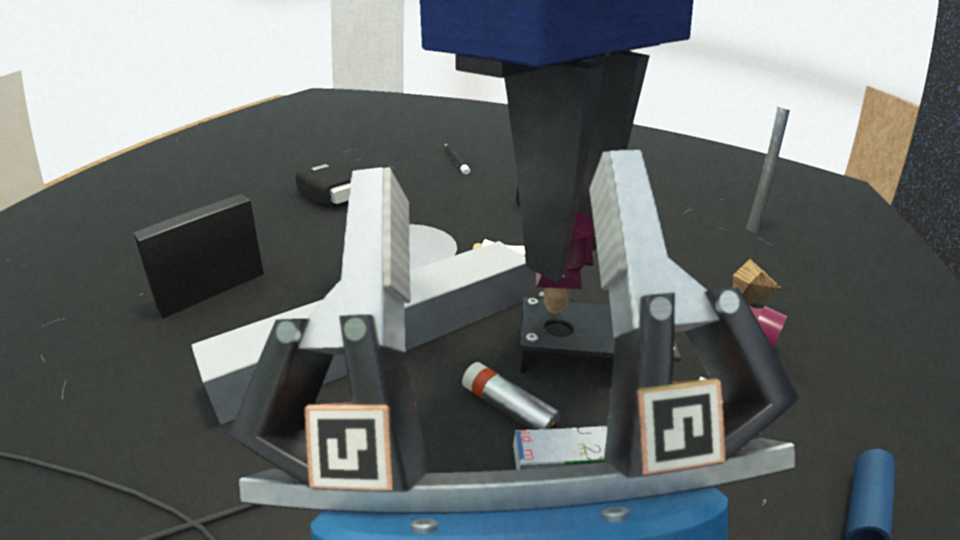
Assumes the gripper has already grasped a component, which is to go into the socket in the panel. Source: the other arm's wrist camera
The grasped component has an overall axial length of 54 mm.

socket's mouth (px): [559, 327]
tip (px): [555, 310]
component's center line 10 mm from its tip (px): [556, 296]
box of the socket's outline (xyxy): [545, 319, 572, 336]
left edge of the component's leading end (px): [549, 309]
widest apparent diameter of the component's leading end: 12 px
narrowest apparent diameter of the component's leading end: 8 px
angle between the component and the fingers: 0 deg
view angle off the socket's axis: 54 deg
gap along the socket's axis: 3.0 mm
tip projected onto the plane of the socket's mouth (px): [554, 315]
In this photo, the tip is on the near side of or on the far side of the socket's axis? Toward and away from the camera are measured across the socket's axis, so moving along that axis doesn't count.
far side
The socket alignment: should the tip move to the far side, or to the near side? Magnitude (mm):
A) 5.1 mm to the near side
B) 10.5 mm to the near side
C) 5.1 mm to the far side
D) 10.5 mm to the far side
B
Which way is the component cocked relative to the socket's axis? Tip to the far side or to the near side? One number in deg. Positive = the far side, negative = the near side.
5
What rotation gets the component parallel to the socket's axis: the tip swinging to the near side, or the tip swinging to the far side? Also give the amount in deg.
5 deg to the near side
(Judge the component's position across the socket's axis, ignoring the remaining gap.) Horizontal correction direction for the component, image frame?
right
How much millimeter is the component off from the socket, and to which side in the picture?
3.5 mm to the left
